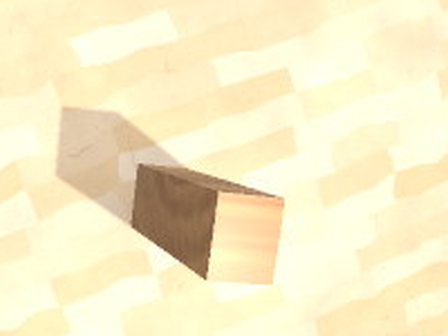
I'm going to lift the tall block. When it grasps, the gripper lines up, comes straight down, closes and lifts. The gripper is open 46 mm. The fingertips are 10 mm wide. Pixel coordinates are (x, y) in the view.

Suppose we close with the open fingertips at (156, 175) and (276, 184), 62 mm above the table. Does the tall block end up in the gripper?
Yes
